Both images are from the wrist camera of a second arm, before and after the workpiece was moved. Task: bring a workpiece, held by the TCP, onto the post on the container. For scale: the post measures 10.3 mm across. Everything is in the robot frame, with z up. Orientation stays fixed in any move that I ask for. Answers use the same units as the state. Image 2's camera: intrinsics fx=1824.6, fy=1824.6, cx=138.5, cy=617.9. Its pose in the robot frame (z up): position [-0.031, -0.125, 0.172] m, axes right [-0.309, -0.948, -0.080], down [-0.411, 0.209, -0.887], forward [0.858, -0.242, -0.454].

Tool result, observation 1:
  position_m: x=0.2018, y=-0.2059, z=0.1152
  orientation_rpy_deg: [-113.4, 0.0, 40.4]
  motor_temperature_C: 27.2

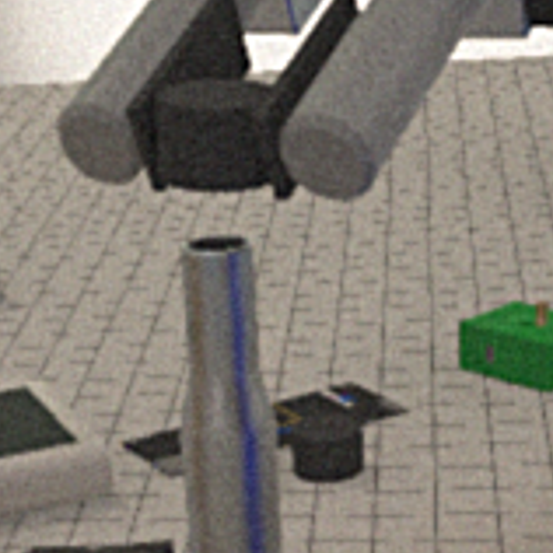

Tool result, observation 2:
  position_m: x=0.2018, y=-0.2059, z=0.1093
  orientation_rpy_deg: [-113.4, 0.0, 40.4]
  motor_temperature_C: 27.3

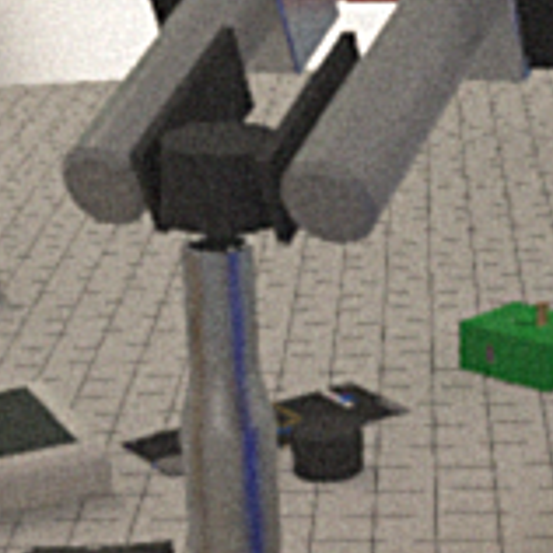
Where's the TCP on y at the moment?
-0.2059
